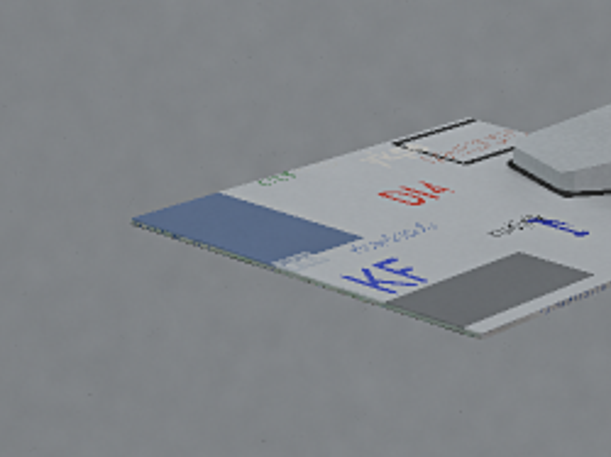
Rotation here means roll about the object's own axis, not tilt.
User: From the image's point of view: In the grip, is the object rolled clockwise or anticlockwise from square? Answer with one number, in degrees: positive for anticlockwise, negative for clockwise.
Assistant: 2

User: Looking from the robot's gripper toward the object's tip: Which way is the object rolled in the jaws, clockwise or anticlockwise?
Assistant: clockwise

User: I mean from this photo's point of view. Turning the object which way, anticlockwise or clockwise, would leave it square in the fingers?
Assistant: clockwise
